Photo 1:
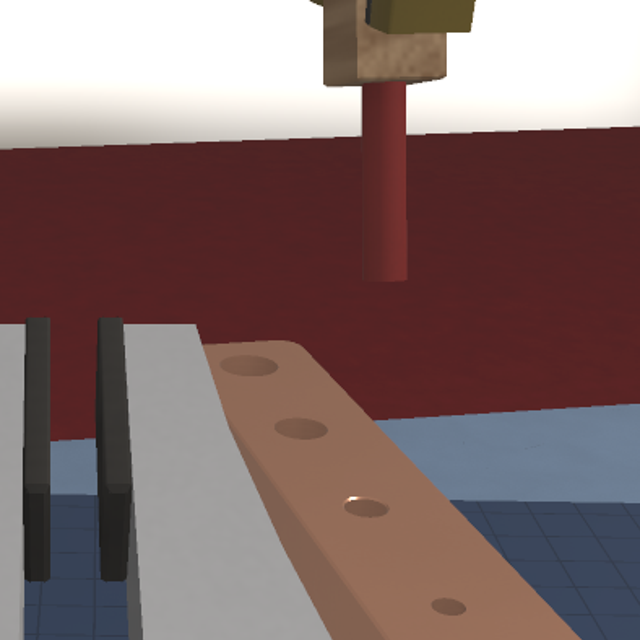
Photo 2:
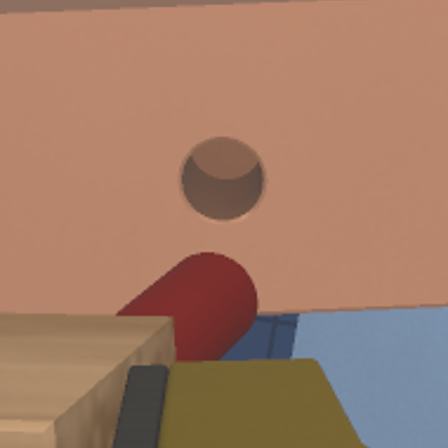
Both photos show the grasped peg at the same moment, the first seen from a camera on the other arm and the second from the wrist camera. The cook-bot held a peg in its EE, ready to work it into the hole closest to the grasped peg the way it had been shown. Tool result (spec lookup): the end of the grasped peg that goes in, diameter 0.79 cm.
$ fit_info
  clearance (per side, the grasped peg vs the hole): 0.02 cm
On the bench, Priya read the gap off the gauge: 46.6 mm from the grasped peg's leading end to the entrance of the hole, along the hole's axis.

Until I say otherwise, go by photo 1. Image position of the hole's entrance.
(365, 506)
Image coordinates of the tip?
(384, 280)
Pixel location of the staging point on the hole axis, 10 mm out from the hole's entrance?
(369, 460)
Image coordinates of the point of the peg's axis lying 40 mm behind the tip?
(383, 59)
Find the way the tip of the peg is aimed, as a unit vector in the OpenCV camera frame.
[0.03, 0.99, 0.12]
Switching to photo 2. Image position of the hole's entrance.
(222, 181)
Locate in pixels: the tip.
(210, 299)
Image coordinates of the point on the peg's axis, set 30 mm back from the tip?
(90, 408)
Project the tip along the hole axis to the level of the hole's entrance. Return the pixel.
(222, 182)
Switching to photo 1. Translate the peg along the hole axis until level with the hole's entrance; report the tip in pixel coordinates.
(365, 506)
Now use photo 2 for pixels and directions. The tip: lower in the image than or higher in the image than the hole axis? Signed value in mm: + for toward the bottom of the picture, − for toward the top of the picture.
+0.1
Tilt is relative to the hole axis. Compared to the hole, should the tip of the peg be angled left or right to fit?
Left.
